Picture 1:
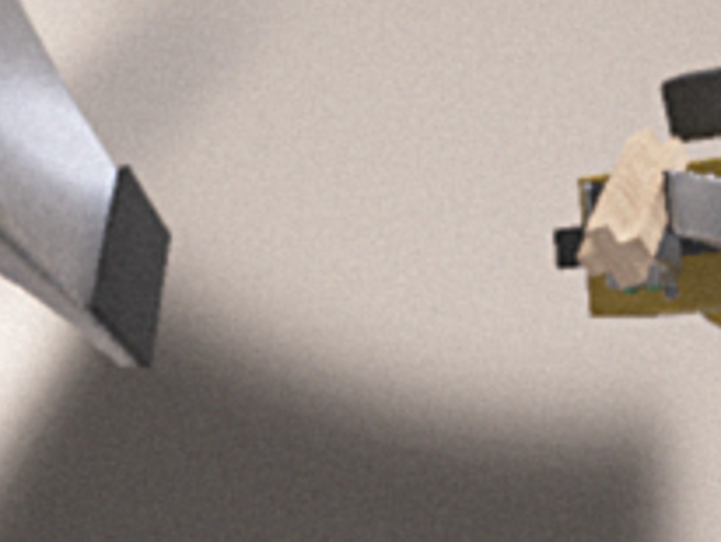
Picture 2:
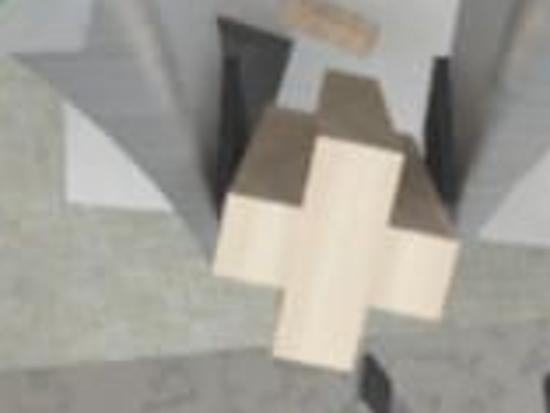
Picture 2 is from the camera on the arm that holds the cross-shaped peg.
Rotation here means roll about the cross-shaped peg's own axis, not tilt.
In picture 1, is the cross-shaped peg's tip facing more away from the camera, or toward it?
Toward

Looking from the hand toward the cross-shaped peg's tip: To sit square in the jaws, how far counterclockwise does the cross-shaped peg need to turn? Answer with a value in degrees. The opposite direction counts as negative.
12

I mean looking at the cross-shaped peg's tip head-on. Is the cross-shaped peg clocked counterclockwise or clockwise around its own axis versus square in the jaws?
Counterclockwise

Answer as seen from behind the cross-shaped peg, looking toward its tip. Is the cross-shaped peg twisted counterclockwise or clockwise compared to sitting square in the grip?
Clockwise
